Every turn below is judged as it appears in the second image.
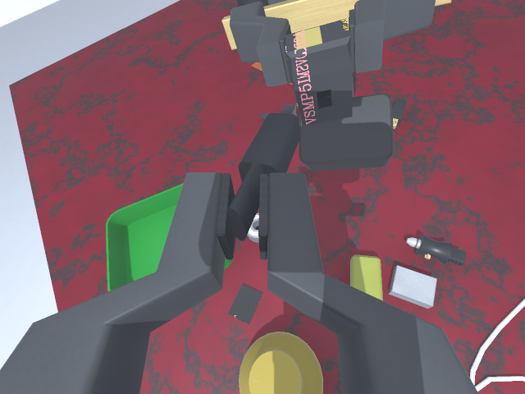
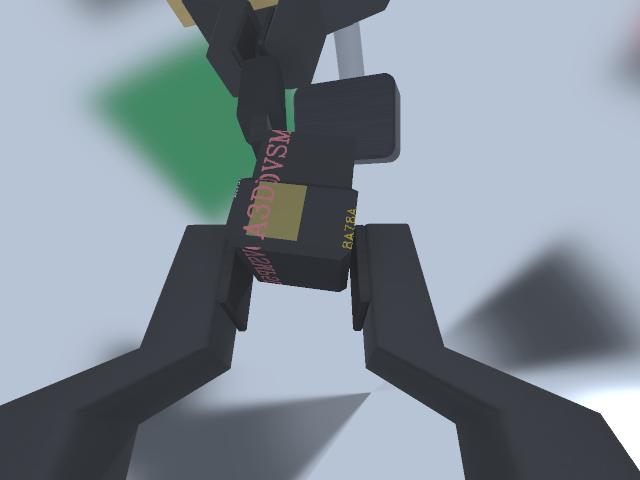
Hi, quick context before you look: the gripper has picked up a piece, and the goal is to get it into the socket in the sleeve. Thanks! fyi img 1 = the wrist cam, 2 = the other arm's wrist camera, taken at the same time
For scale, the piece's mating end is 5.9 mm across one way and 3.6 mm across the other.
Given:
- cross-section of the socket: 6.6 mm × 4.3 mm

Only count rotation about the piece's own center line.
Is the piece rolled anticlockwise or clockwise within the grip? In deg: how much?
clockwise, 7°
